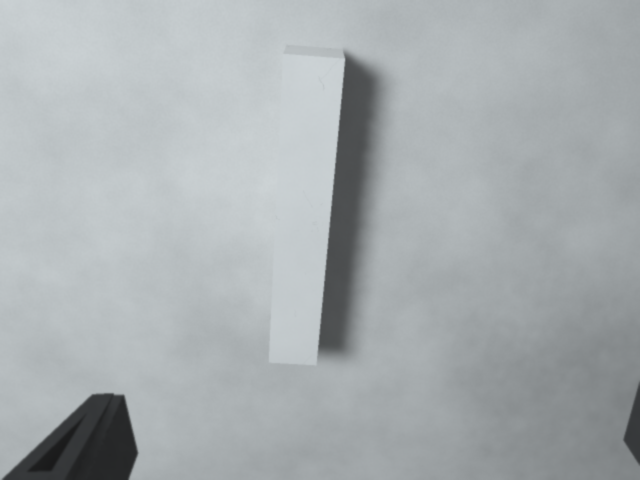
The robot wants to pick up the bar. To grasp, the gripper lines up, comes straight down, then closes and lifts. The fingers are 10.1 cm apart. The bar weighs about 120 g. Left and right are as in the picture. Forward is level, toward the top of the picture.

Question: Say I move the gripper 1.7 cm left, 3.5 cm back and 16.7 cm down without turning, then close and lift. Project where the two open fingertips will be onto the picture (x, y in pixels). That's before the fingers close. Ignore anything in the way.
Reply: [206, 229] and [409, 223]

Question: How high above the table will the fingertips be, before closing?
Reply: 2.5 cm

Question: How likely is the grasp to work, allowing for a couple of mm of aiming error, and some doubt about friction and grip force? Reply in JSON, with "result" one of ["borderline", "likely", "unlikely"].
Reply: {"result": "likely"}
